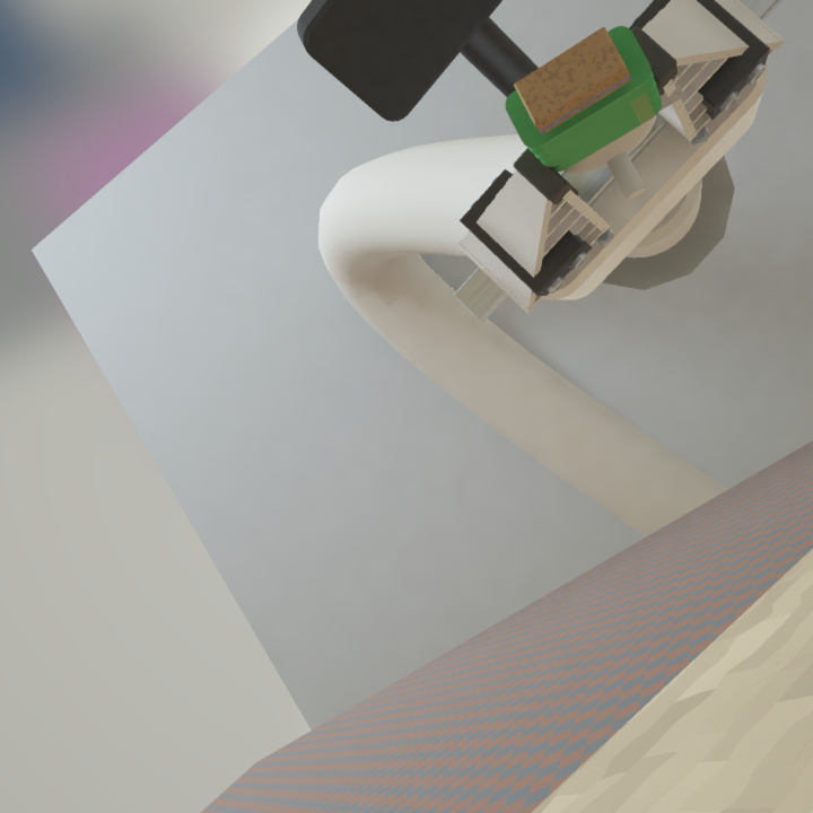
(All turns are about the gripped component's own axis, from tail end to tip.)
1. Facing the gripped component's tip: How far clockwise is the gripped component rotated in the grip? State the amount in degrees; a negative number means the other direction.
18
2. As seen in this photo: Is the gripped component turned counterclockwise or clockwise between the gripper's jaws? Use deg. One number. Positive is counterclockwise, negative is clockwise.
-18
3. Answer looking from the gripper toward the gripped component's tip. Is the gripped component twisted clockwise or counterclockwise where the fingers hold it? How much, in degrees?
counterclockwise, 18°
